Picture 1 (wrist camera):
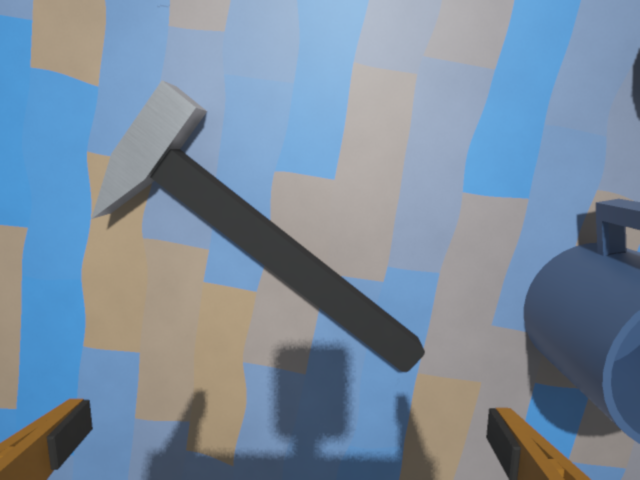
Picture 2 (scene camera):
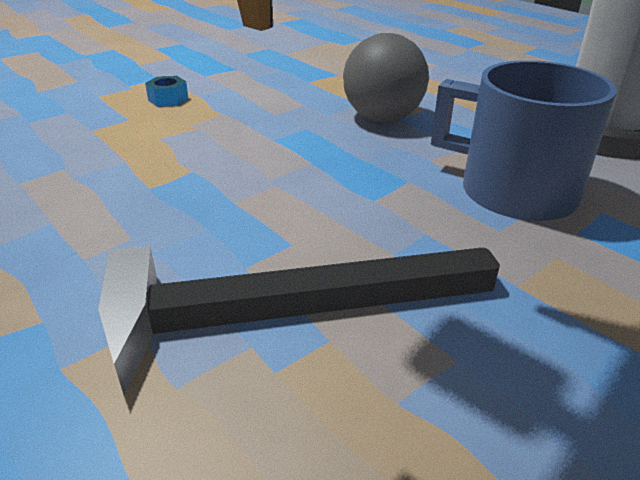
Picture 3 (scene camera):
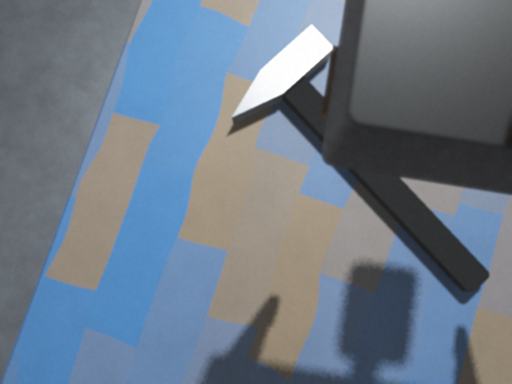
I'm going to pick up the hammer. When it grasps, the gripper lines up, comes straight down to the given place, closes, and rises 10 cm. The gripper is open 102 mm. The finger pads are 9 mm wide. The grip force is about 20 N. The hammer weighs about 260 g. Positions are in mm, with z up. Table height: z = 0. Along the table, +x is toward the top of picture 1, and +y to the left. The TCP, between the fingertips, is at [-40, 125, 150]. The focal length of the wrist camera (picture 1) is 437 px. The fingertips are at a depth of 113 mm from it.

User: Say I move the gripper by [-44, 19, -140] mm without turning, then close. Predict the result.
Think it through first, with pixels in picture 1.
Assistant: Open fingertips: [193, 340] and [364, 343]
Their height above the table: 9 mm
Way in: a finger hits the hammer at [368, 342].
Answer: A finger hits the hammer on the way in.
